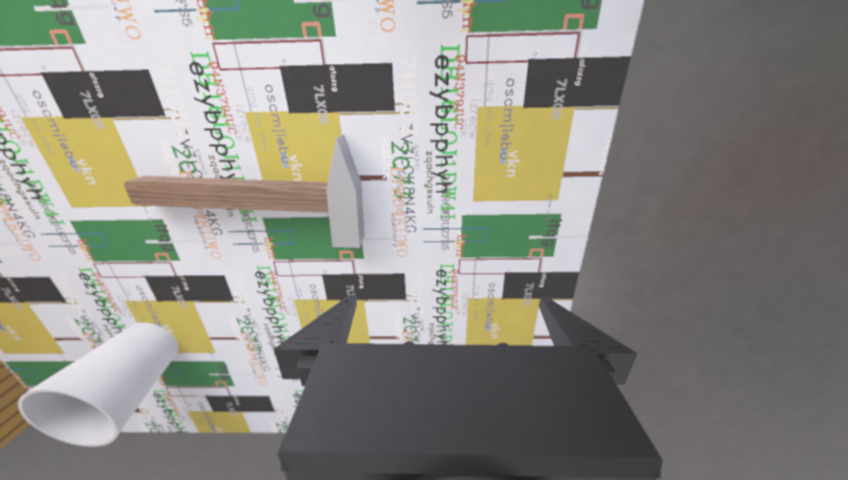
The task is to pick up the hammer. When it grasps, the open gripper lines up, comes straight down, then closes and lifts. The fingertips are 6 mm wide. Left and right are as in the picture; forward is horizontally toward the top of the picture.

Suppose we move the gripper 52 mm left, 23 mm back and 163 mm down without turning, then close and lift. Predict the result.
A finger hits the hammer on the way in.

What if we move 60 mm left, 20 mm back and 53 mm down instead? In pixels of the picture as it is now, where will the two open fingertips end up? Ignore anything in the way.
(291, 274) and (426, 275)

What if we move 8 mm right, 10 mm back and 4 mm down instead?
(374, 309) and (548, 311)

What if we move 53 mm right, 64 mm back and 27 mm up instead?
(454, 426) and (633, 429)

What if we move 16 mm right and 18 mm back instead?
(389, 326) and (563, 328)

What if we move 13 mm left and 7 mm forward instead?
(331, 289) and (516, 290)

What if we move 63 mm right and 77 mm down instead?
(462, 236) and (591, 236)

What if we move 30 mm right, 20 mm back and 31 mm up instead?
(411, 374) and (618, 377)

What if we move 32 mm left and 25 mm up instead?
(275, 332) and (484, 334)
